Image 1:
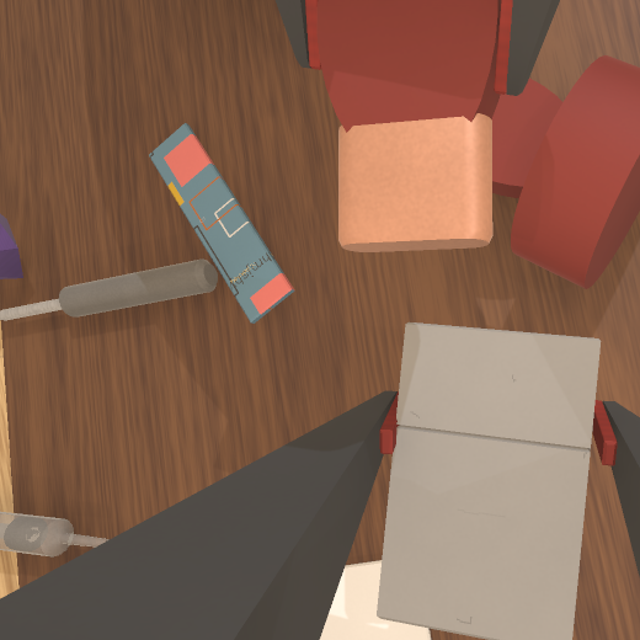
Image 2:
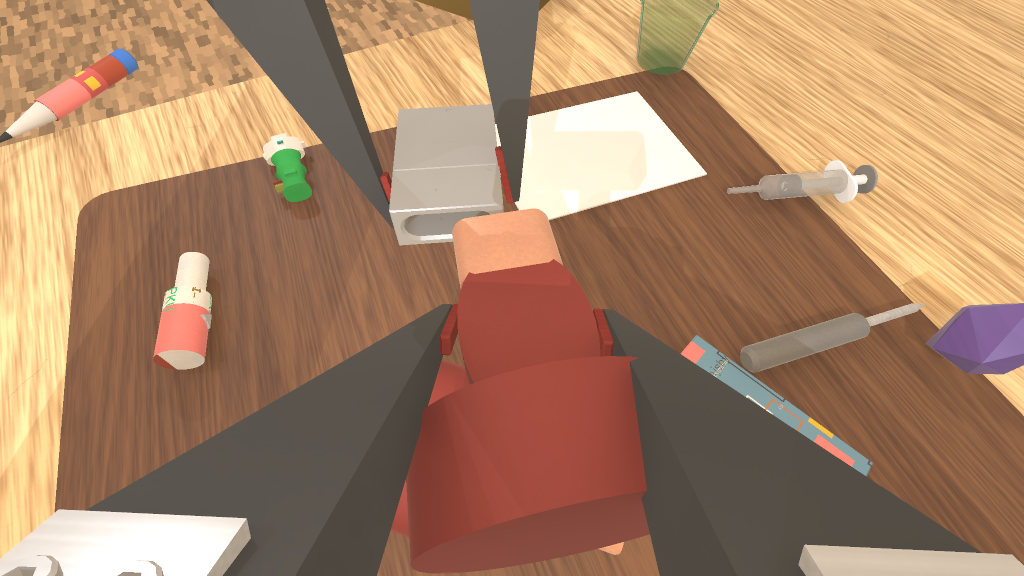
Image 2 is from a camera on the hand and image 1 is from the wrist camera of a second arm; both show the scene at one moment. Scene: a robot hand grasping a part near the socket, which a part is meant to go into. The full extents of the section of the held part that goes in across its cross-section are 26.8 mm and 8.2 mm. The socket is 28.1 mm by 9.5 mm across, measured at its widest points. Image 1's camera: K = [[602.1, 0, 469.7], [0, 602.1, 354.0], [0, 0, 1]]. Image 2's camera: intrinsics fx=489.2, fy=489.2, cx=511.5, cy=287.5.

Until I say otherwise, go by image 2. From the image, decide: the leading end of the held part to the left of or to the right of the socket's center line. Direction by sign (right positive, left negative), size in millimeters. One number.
14.7
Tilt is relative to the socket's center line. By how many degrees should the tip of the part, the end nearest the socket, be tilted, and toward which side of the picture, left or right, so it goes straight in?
6° to the right
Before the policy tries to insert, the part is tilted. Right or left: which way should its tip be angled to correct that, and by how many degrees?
Right, 6 degrees
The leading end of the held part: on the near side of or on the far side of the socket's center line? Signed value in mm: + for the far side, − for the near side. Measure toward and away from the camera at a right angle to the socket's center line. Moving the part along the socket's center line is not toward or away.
-13.2
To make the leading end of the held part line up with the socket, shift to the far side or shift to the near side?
Far side
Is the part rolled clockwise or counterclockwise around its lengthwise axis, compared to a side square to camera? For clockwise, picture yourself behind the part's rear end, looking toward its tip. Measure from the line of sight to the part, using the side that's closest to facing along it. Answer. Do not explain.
Clockwise
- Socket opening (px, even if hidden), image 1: (506, 332)
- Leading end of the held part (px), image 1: (414, 245)
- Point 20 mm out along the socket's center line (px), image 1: (517, 225)
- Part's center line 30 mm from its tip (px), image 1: (414, 70)
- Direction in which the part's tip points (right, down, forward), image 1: [0.00, 1.00, -0.03]
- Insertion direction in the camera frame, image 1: [-0.10, 1.00, -0.01]
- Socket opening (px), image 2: (449, 225)
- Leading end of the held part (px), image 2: (499, 223)
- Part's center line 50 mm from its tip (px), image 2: (538, 386)
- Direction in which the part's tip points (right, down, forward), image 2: [-0.18, -0.78, 0.59]
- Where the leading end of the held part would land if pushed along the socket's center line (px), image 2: (496, 192)
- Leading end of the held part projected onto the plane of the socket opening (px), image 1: (407, 320)
